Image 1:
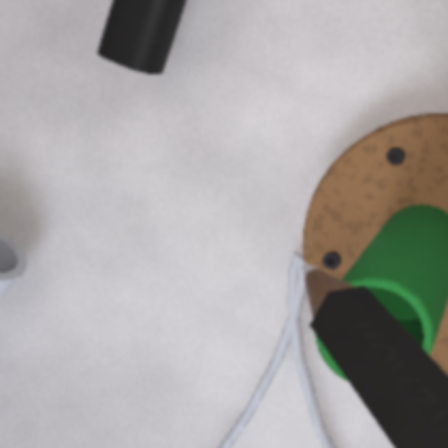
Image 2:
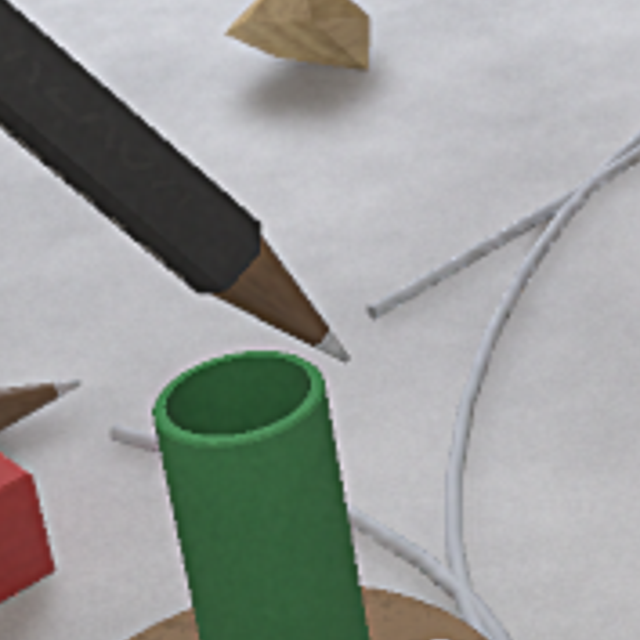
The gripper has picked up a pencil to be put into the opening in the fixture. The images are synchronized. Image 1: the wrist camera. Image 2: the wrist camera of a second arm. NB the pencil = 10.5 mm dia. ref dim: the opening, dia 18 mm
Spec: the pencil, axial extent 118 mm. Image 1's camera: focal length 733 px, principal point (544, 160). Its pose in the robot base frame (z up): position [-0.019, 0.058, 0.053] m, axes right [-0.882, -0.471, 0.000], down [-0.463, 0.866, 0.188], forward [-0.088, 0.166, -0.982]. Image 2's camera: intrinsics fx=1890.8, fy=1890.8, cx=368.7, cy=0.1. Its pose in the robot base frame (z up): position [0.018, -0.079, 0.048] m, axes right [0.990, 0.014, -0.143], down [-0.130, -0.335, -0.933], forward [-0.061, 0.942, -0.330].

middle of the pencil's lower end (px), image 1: (305, 266)
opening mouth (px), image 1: (373, 335)
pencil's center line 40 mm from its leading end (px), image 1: (405, 391)
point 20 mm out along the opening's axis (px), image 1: (343, 390)
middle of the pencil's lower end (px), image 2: (346, 359)
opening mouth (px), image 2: (238, 394)
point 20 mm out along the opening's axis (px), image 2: (210, 247)
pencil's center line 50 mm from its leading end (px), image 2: (30, 87)
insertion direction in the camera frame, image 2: [0.14, 0.93, 0.33]
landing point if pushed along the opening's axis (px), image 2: (358, 424)
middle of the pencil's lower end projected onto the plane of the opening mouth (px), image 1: (321, 250)
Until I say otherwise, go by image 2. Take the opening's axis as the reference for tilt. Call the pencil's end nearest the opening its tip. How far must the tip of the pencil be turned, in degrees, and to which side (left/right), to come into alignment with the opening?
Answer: 34 degrees, left
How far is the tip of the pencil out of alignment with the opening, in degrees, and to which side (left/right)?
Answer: 34 degrees, right
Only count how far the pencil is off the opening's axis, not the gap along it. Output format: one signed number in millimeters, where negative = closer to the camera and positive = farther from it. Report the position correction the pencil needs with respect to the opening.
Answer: 12.0
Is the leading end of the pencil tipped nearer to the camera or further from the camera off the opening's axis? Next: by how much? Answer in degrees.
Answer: further, 6°
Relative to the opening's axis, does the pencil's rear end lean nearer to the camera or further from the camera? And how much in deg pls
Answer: nearer, 6°
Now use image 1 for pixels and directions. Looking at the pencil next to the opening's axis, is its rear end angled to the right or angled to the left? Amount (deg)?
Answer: right, 34°
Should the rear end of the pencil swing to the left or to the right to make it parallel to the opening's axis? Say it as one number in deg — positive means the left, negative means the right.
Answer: 34
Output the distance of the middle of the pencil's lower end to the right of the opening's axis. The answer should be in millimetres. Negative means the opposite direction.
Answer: -8.5
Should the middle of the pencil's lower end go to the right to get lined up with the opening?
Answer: yes
